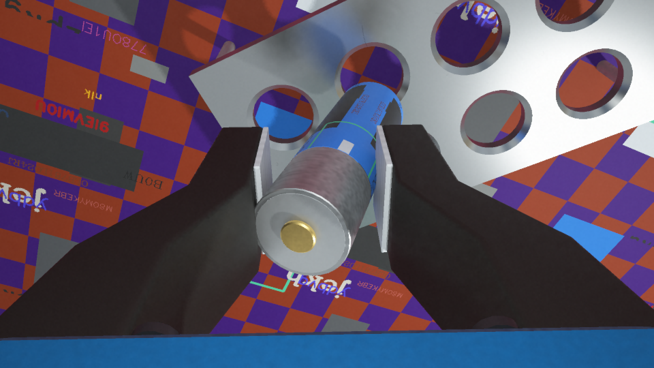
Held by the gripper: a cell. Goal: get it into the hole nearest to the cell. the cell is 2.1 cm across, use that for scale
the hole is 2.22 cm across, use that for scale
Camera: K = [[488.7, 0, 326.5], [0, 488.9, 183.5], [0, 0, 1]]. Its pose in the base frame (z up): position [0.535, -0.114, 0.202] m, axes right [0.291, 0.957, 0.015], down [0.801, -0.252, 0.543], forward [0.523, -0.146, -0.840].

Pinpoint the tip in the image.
(370, 113)
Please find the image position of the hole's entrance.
(372, 79)
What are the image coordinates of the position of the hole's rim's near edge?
(365, 49)
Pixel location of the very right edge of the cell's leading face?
(402, 108)
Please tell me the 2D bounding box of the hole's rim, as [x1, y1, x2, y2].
[340, 48, 404, 109]
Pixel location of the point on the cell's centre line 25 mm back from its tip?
(352, 144)
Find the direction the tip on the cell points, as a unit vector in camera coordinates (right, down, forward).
[0.28, -0.47, 0.84]
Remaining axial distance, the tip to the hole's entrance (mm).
18 mm
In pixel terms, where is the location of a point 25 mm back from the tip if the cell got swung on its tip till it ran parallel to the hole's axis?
(378, 151)
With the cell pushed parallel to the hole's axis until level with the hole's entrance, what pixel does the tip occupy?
(365, 92)
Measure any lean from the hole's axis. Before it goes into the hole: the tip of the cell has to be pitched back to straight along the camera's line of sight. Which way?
Toward the lens
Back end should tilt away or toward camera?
away
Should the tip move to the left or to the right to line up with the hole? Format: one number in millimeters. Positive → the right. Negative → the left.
3
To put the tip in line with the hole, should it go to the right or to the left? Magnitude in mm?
3 mm right
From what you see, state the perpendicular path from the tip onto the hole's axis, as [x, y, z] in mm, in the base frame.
[-3.7, 3.2, 0.0]
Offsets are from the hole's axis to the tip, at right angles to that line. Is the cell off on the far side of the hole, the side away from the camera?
Yes
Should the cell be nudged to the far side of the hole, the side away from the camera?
No
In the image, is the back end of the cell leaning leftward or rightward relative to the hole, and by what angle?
Leftward, 15.4°
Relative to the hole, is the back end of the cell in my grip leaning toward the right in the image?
No
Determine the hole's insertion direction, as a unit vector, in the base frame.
[0.00, 0.00, -1.00]
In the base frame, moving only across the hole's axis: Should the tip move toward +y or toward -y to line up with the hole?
+y
